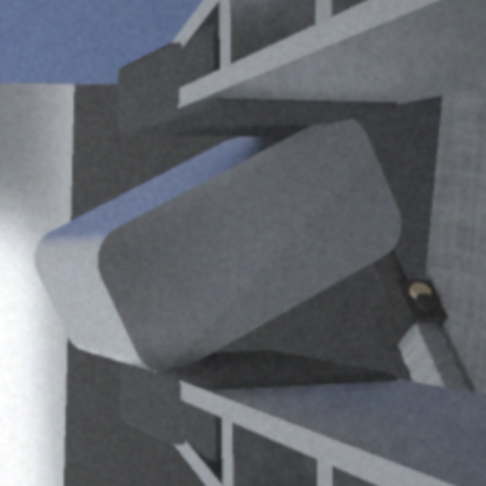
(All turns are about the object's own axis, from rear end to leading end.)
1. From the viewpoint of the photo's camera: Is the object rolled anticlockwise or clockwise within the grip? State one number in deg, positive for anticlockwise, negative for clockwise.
25.7
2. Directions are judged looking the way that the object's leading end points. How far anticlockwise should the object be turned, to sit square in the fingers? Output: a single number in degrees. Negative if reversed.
-25.7
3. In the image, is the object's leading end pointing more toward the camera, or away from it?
away
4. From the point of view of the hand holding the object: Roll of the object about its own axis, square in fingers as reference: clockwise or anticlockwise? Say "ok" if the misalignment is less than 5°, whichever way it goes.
anticlockwise
